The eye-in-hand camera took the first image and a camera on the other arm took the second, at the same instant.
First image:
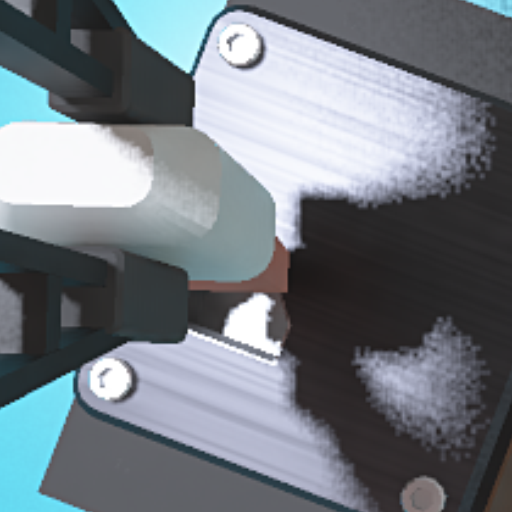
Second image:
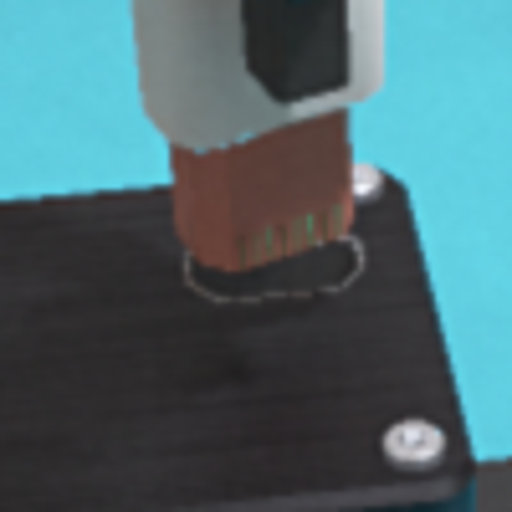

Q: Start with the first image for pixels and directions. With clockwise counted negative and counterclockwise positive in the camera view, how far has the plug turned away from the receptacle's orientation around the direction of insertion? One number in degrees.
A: +19°
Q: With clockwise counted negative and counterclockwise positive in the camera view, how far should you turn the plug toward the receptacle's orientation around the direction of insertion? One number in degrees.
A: -19°
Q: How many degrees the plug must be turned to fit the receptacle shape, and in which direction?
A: 19° clockwise
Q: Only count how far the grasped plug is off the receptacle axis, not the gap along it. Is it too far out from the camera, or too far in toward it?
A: Too far in toward the camera, 0.7 mm.
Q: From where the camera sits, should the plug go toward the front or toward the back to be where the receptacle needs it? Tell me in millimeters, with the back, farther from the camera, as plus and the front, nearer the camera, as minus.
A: +0.7 mm
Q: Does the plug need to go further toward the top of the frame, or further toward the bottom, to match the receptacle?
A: Further toward the bottom
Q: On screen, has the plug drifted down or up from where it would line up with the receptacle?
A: Up
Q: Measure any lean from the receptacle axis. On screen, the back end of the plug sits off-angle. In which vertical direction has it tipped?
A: Up
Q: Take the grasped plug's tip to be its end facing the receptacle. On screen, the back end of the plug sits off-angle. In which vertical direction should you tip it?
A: Down
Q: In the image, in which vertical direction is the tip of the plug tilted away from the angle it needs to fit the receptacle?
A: Down
